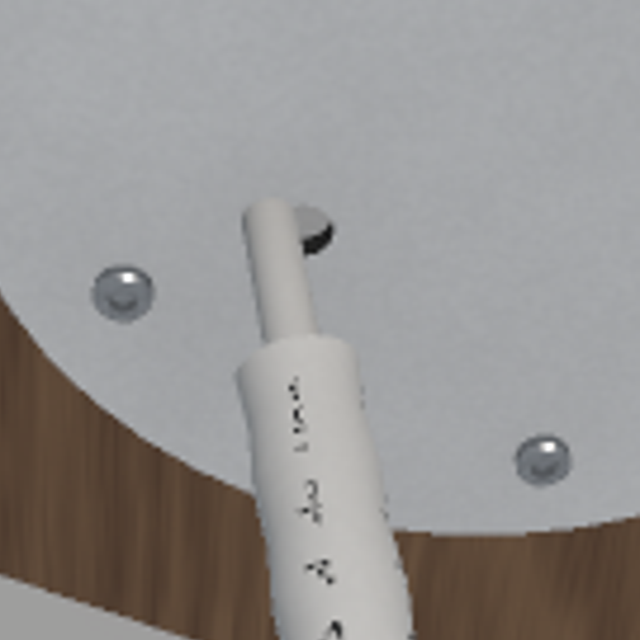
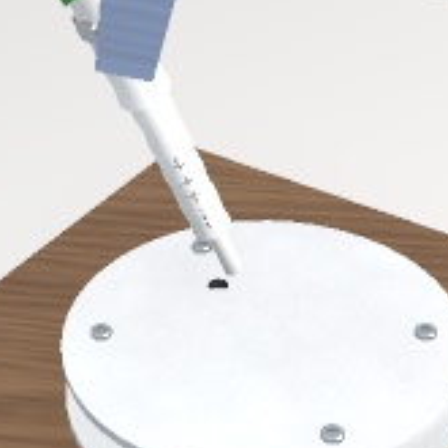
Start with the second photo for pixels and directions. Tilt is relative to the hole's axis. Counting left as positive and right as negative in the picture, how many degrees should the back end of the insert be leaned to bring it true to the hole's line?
-20°
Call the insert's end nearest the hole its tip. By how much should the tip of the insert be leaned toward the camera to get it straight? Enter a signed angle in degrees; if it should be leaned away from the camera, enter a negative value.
7°
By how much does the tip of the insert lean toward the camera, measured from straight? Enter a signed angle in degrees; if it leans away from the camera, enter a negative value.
-7°
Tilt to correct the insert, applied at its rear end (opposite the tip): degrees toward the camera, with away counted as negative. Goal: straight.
-7°
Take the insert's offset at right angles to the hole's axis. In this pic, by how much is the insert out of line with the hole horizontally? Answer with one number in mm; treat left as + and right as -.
-3.1 mm
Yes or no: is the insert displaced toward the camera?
No
